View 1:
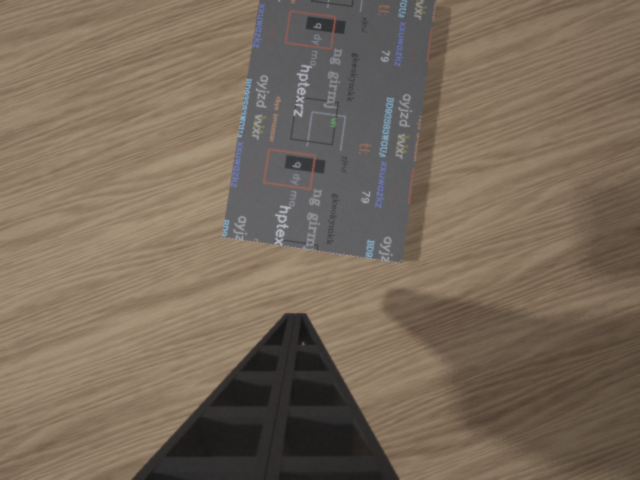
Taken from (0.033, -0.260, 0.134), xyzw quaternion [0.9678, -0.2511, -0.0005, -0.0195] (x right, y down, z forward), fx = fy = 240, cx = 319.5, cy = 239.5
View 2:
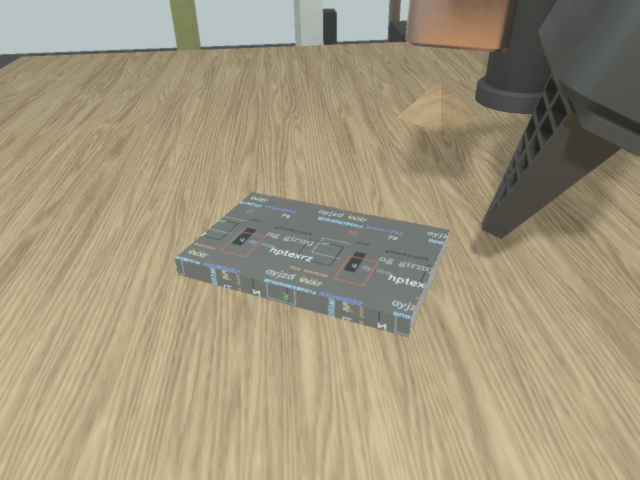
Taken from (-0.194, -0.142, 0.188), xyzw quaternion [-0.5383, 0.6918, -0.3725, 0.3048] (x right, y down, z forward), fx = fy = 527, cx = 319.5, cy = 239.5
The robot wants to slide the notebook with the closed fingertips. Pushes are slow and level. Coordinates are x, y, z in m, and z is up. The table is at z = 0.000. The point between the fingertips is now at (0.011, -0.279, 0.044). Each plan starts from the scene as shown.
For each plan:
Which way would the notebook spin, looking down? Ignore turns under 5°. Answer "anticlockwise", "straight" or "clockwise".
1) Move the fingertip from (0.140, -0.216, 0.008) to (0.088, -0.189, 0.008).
anticlockwise
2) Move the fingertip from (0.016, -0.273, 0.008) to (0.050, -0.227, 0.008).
straight
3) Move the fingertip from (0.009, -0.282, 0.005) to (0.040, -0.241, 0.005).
straight
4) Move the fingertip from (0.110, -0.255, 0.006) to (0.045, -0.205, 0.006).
clockwise
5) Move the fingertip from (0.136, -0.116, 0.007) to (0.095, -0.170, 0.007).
straight
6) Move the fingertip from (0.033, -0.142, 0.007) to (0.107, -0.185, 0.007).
clockwise
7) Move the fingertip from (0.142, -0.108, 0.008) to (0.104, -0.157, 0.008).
straight
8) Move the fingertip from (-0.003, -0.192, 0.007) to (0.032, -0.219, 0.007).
anticlockwise
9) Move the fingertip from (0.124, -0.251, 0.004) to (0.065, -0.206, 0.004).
clockwise
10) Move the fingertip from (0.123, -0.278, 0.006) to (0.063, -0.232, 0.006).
clockwise
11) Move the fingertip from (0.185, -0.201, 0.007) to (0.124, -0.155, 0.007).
anticlockwise
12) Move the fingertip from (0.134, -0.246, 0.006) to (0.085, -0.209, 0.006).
straight
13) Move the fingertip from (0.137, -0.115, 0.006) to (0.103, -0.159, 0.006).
straight
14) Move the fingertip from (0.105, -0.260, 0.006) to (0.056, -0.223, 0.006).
clockwise
